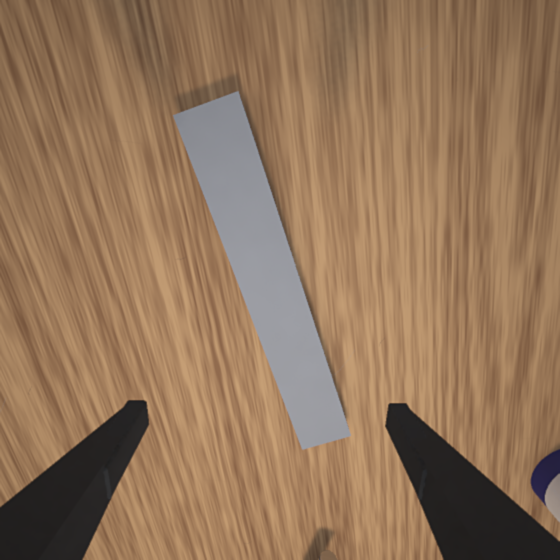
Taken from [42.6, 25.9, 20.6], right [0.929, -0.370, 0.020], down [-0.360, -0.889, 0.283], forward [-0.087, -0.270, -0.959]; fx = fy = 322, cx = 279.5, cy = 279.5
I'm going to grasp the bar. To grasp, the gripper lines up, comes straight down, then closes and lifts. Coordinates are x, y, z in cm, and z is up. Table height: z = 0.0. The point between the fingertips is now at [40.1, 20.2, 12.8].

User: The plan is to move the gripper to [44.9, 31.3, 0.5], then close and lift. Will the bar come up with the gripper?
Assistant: No

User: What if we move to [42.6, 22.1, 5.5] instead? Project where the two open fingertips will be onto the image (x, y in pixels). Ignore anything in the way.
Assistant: [232, 261] and [372, 264]

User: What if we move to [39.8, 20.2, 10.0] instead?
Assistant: [169, 363] and [353, 365]
